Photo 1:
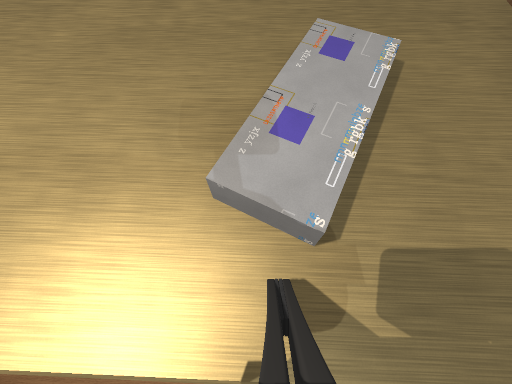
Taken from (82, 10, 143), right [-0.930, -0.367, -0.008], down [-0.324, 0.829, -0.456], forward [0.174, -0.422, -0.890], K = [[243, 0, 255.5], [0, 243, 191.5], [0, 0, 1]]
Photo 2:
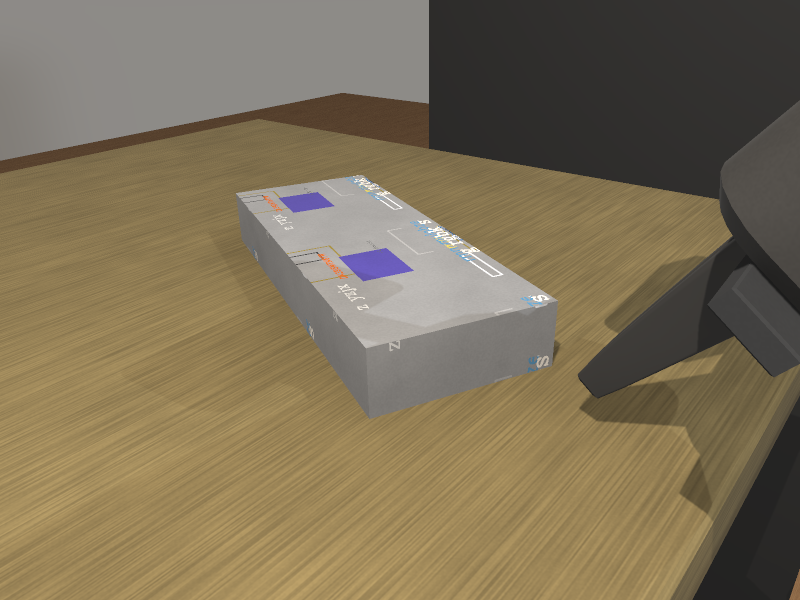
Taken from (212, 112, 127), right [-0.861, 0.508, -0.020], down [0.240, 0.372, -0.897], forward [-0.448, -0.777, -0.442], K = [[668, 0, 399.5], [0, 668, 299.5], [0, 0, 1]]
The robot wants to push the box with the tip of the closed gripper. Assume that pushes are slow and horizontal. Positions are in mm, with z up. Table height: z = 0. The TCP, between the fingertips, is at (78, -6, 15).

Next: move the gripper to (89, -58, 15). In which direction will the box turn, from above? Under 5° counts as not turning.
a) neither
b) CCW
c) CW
a
